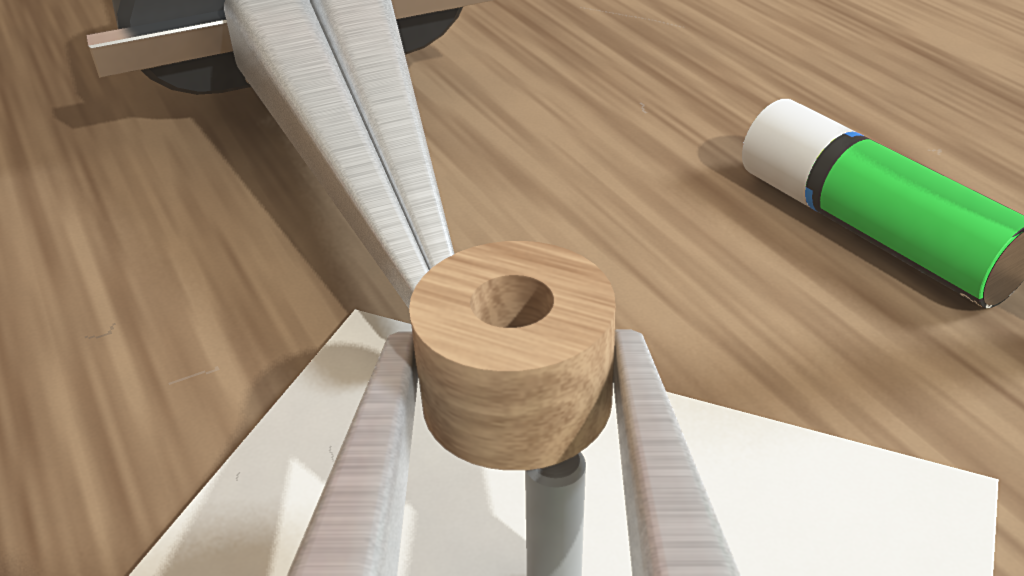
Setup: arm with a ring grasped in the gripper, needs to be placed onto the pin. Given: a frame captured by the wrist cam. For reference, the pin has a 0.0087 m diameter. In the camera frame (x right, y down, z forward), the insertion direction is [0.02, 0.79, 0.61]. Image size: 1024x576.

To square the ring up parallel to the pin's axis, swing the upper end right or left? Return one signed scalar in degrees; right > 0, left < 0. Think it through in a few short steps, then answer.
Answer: Leading end at (517, 400)
10 mm back along its center line: (514, 349)
If it were straight, that would be at (516, 348)
The difference has a component of 1.5 px left
At about 7.13 px/mm, that's 1.5 / 7.13 = 0.2 mm
Its upper end leans asin(0.2 / 10) = 1° that way, so its leading end points right
Answer: 1
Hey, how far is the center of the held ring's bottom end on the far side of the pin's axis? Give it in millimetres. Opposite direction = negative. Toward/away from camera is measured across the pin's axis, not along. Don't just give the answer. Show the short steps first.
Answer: Leading end at (517, 400), pin at (555, 459)
Gap along the axis ≈ 2.7 mm
Pushed straight on, it lands at (517, 413)
Its miss has a component of 46.5 px farther from the camera
Scale that way ≈ 5.06 px/mm
Offset = 46.5 / 5.06 = 9.2 mm
Answer: 9.2
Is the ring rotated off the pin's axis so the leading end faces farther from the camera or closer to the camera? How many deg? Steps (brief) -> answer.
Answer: If it were straight, the ring would be seen about 46° from end-on
It's seen about 45° from end-on
Its upper end leans 46 - 45 = 1° closer to the camera, so its leading end points farther from the camera
Answer: farther, 1°
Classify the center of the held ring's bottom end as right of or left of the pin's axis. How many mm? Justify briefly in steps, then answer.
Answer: Leading end at (517, 400), pin at (555, 459)
Gap along the axis ≈ 2.7 mm
Pushed straight on, it lands at (517, 413)
Its miss has a component of 37.5 px left
Scale that way ≈ 6.93 px/mm
Offset = 37.5 / 6.93 = 5.4 mm
Answer: left, 5.4 mm
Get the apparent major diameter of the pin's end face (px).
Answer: 49 px
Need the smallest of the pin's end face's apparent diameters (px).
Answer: 36 px
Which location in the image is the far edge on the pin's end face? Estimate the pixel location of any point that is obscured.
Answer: (554, 441)
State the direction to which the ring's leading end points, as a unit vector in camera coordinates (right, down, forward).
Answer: [0.04, 0.78, 0.62]
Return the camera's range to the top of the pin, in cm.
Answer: 14.5 cm
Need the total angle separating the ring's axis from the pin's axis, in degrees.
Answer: 1°
